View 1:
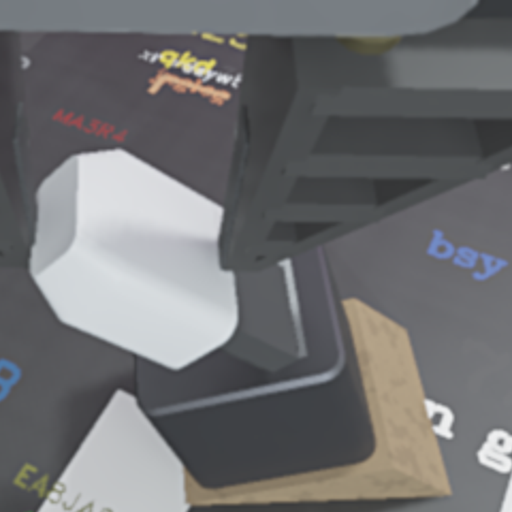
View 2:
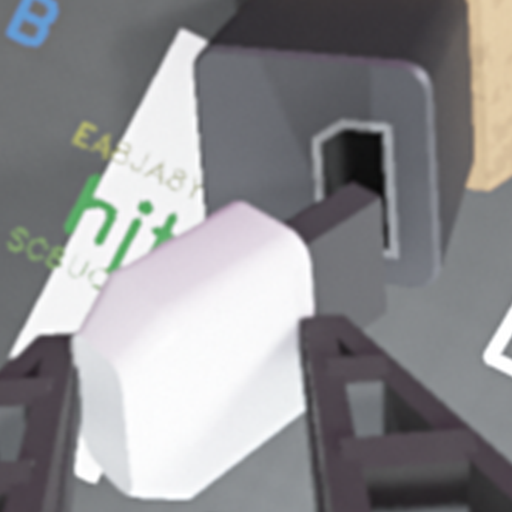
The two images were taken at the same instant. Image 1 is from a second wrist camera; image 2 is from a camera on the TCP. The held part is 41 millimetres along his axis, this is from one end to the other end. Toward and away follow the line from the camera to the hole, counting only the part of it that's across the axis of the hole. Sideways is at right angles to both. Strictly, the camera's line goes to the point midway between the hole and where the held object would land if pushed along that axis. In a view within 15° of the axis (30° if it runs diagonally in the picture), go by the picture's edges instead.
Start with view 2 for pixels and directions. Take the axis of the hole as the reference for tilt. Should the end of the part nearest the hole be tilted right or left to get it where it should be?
left

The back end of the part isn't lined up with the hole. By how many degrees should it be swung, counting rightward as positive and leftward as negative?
+25°

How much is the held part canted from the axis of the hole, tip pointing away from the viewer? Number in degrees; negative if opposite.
-14

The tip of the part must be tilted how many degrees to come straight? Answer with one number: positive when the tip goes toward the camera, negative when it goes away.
-14°

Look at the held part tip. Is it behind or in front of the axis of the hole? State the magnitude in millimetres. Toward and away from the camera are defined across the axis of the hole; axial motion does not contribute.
Behind, 4 mm

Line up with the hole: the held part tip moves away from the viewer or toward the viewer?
Toward
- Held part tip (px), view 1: [272, 323]
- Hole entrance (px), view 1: [264, 312]
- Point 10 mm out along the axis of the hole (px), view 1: [247, 277]
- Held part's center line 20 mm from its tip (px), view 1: [175, 275]
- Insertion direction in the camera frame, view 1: [0.37, 0.61, 0.71]
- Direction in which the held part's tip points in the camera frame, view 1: [0.77, 0.39, 0.51]
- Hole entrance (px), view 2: [354, 187]
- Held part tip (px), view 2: [361, 241]
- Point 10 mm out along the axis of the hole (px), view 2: [334, 228]
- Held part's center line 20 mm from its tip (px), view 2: [247, 317]
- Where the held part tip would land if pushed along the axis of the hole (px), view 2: [369, 224]
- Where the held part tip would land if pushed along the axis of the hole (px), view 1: [278, 337]

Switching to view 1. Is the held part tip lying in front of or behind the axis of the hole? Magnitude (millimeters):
In front, 5 mm
